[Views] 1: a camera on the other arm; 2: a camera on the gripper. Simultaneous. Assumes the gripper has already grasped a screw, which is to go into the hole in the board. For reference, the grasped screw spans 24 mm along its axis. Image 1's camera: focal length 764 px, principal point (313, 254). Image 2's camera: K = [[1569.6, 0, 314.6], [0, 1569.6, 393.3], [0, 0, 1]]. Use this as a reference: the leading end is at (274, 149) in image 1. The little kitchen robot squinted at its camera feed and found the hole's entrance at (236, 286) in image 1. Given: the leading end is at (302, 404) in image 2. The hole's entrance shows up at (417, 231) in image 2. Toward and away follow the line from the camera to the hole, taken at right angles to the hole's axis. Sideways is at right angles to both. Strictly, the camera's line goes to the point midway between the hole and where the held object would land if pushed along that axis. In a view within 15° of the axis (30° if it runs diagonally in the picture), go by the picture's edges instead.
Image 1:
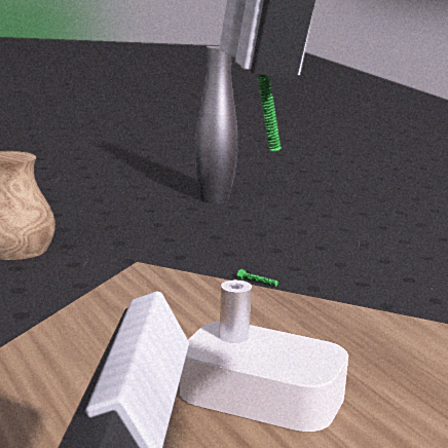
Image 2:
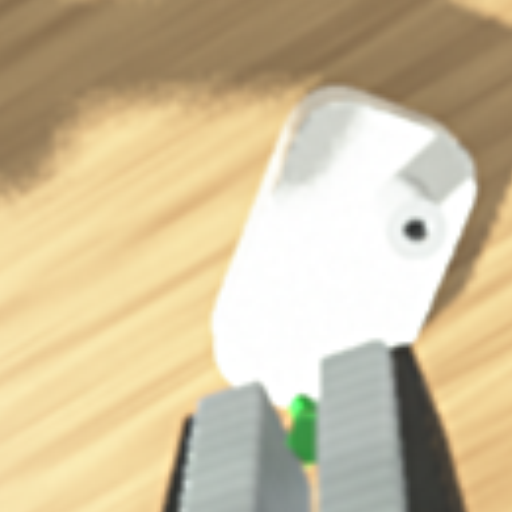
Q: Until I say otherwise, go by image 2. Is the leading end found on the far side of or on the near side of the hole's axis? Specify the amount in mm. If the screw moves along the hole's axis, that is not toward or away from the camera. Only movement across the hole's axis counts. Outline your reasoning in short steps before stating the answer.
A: Image 2: leading end at (302, 404), hole at (417, 231)
Image 1: leading end at (274, 149), hole at (236, 286)
Let g be the gap along the axis, d the offset away from image 2's camera, and s the offset to the right in image 2
s ≈ -19.8 mm
In image 2 it looks 9.0 mm out along the axis: 0.27 g + 0.95 d + 0.17 s = 9.0
In image 1 it looks 32.7 mm out along the axis: 0.92 g + 0.14 d + 0.37 s = 32.7
Solving: g = 43.4 mm, d = 0.7 mm
Final answer: far side, 0.7 mm
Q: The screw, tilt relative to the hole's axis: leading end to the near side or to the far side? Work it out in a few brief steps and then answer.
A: Leading end at (302, 404)
20 mm back along its center line: (313, 433)
If it were straight, that would be at (318, 477)
The difference has a component of 40.9 px to the near side
At about 10.06 px/mm, that's 40.9 / 10.06 = 4.1 mm
Its tail end leans asin(4.1 / 20) = 12° that way, so its leading end points to the far side
Final answer: far side
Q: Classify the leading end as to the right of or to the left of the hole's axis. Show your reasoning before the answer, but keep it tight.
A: Leading end at (302, 404), hole at (417, 231)
Gap along the axis ≈ 43.4 mm
Pushed straight in, it lands at (277, 291)
Its miss has a component of 152.4 px left
Scale that way ≈ 7.69 px/mm
Offset = 152.4 / 7.69 = 19.8 mm
Final answer: left
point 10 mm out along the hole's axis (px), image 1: (238, 252)
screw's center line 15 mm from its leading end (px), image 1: (265, 86)
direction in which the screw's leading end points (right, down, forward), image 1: [0.13, 0.92, 0.38]
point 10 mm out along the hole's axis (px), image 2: (428, 250)
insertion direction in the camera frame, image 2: [-0.08, -0.33, 0.94]
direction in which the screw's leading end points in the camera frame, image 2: [-0.06, -0.13, 0.99]
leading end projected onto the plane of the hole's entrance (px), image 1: (264, 315)
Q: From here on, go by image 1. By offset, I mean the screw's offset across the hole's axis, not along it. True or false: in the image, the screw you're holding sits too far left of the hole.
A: False
